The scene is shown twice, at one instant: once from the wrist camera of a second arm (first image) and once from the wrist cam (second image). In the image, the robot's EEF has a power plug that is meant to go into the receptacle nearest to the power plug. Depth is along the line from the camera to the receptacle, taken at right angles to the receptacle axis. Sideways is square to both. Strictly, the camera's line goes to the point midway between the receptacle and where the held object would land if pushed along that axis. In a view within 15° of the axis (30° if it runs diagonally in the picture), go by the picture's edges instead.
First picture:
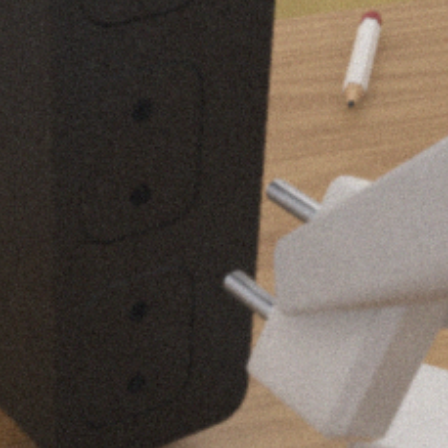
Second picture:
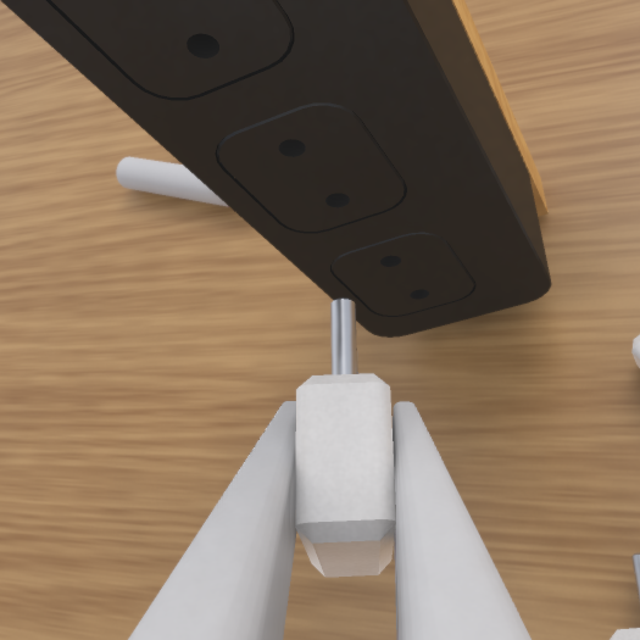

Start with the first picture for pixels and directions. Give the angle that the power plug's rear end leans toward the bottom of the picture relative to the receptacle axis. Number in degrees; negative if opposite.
+2
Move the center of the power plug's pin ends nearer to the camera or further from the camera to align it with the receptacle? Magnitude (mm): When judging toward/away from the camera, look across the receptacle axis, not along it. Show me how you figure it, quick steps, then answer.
The first picture: tip at (252, 234), receptacle at (141, 153)
The second picture: tip at (344, 326), receptacle at (316, 175)
Let g be the gap along the axis, d the offset away from the first picture's camera, and s the offset downward in the first picture
s ≈ 1.4 mm
In the first picture it looks 25.3 mm out along the axis: 0.68 g + 0.74 d = 25.3
In the second picture it looks 3.8 mm across the axis (right is positive): 0.97 d - 0.24 s = 3.8
Solving: g = 32.6 mm, d = 4.3 mm
Answer: Nearer, 4.3 mm
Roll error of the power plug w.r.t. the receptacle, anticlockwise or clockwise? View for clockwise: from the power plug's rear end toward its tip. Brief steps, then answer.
Across its tip, its midline runs from (228, 289) to (278, 177)
Matched to the receptacle, that would run from (249, 288) to (256, 178)
So it's rolled about 25° clockwise
Answer: Clockwise
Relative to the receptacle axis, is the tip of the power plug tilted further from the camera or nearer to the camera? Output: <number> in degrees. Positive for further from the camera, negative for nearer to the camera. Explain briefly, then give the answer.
If it were straight, the power plug would be seen about 48° from end-on
It's seen about 46° from end-on
Its rear end leans 48 - 46 = 2° nearer to the camera, so its tip points further from the camera
Answer: +2
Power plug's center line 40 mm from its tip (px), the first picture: (400, 340)
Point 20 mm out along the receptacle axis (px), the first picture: (201, 192)
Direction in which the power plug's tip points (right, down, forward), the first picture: [-0.42, -0.43, 0.80]
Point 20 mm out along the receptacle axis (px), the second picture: (320, 260)
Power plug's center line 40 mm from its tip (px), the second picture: (349, 548)
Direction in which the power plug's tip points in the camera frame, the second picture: [-0.05, -0.90, 0.43]
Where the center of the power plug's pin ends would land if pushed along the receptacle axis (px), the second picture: (335, 182)
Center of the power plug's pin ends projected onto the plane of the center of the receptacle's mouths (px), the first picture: (150, 168)
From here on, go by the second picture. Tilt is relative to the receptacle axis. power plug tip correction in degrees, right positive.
-2
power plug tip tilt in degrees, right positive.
2
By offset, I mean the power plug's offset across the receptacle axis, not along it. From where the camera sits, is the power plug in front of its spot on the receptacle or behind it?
behind
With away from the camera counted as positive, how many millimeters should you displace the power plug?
-2.5 mm
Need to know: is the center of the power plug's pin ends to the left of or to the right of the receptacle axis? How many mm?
Right, 3.7 mm
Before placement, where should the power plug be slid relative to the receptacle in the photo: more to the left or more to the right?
It should be slid more to the left.
